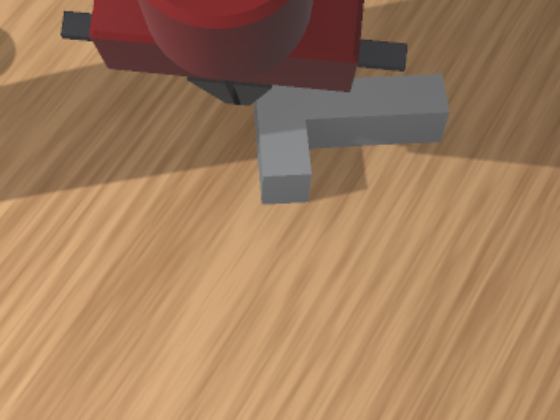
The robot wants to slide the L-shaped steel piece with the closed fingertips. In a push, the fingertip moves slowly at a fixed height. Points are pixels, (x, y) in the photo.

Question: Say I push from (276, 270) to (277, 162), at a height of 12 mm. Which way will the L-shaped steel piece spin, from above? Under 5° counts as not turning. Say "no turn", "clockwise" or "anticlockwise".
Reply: clockwise

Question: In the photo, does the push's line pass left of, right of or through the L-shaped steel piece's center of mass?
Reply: Left of it
